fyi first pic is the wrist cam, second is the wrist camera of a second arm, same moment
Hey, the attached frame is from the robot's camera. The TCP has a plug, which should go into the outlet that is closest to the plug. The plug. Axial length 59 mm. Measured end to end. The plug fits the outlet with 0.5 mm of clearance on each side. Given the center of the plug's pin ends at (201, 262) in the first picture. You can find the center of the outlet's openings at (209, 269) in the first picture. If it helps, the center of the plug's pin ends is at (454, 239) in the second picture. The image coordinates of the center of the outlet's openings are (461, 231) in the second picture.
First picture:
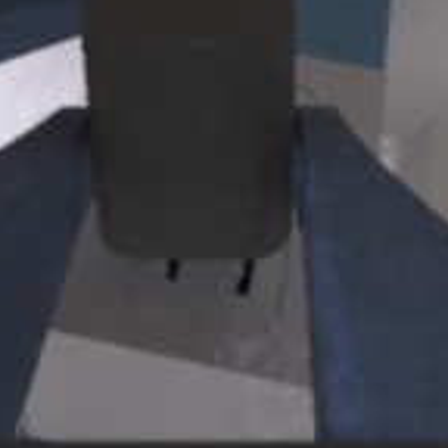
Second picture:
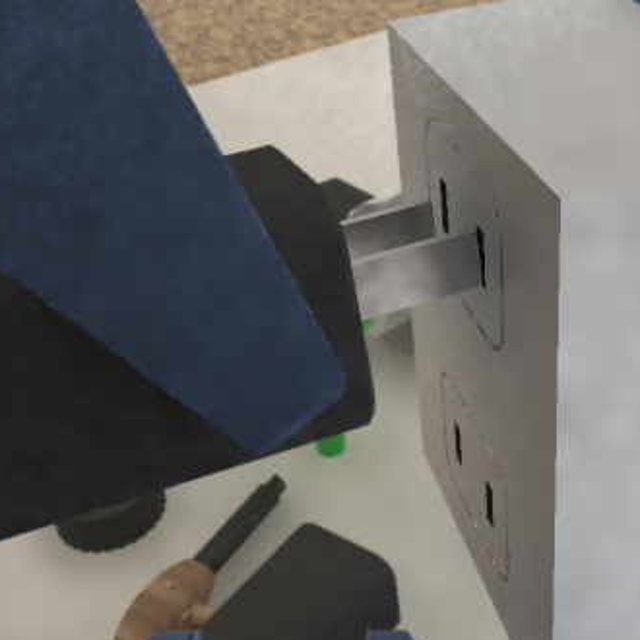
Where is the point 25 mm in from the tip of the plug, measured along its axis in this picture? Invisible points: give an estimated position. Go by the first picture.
(197, 153)
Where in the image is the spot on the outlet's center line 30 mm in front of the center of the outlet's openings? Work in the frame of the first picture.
(221, 142)
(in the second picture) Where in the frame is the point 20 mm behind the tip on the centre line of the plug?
(286, 286)
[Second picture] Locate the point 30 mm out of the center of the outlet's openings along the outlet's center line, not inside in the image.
(204, 286)
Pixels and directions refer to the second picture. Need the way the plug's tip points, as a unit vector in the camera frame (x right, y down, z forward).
[0.94, -0.27, 0.20]
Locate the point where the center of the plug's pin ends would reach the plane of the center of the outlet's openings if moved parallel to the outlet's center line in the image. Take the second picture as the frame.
(466, 237)
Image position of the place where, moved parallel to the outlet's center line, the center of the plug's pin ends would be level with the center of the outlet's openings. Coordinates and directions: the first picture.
(200, 267)
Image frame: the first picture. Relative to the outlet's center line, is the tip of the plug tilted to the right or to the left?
right
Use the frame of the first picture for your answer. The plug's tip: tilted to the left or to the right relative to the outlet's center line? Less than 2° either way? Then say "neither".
right
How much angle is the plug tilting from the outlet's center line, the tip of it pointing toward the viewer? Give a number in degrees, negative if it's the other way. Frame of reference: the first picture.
+1
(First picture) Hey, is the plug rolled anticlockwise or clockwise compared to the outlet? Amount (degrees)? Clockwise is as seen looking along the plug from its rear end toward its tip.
anticlockwise, 10°
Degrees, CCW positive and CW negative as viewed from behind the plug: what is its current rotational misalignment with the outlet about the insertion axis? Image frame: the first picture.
10°
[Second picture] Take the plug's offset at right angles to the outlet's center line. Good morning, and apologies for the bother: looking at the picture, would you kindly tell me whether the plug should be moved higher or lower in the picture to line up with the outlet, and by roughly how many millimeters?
Higher, by 1 mm
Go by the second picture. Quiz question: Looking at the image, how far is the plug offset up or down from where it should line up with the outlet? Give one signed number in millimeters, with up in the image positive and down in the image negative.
-1 mm
